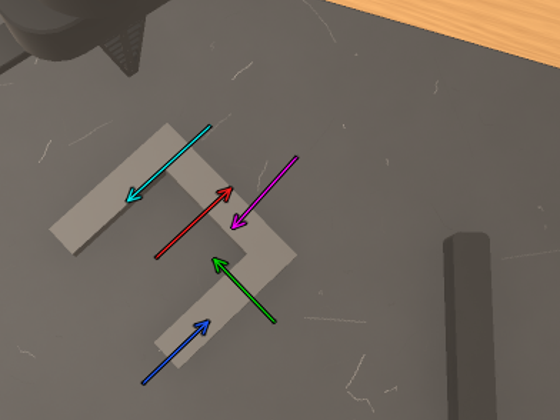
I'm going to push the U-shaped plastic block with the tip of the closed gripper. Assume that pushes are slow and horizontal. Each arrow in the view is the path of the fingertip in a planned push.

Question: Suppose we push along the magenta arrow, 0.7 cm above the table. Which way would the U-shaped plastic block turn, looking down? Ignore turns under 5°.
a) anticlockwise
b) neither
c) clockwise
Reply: c
